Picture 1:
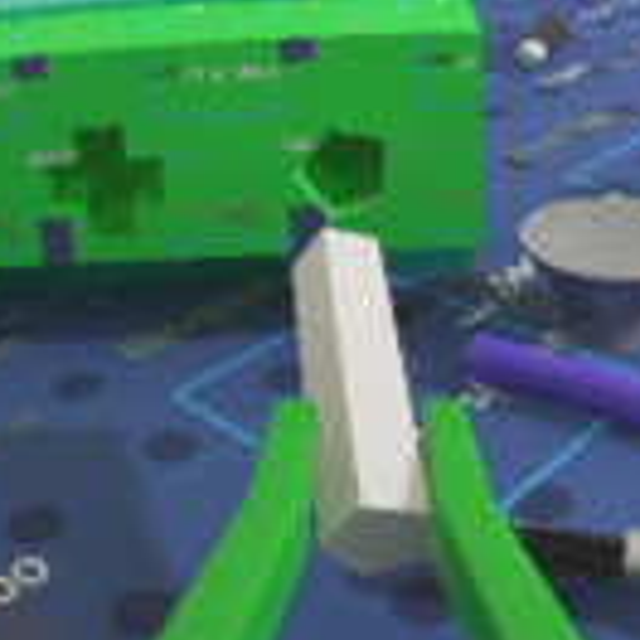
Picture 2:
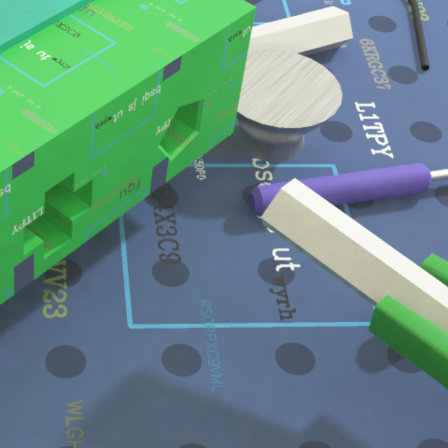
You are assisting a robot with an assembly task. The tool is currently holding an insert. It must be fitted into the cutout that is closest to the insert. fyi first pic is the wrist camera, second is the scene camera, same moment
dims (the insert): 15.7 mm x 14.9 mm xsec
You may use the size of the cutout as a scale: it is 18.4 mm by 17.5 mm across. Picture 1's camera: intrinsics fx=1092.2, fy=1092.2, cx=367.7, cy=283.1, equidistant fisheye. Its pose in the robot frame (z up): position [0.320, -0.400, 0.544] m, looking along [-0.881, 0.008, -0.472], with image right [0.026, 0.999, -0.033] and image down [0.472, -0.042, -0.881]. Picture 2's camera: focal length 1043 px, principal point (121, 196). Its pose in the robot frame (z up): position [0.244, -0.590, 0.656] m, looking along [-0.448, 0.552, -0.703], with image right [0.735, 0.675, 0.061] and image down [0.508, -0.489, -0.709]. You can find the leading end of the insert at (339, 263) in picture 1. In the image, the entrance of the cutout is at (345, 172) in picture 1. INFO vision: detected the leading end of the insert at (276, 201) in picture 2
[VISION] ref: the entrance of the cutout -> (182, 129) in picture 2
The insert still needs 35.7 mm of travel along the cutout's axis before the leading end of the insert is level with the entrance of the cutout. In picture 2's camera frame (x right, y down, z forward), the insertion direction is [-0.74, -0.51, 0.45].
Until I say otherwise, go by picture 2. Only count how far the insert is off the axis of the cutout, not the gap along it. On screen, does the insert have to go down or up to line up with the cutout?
Up

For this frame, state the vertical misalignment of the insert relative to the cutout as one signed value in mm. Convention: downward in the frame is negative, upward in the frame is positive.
-3 mm

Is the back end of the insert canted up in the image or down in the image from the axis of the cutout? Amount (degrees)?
down, 3.5°

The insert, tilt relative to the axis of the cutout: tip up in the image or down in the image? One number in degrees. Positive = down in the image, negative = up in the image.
-3.5

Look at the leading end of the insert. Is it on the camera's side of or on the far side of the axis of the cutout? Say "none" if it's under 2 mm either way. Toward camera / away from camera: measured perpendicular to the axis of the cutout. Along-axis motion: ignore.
none

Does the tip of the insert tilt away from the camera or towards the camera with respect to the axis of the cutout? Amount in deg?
towards, 10.2°

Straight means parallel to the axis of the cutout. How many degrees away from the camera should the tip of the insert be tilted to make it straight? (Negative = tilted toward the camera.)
10.2°
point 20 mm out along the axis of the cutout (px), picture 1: (346, 213)
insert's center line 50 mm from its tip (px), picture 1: (370, 472)
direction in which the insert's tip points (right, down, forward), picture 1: [-0.11, -0.61, 0.78]
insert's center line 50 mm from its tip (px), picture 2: (430, 313)
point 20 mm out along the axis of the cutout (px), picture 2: (236, 163)
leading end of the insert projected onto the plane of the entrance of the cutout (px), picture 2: (178, 138)
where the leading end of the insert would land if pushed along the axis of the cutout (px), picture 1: (338, 185)

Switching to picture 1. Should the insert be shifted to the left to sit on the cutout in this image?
No

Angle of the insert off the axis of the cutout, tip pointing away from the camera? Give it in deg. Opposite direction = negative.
-9.7

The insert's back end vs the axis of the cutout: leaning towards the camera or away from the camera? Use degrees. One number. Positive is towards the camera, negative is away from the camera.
-9.7
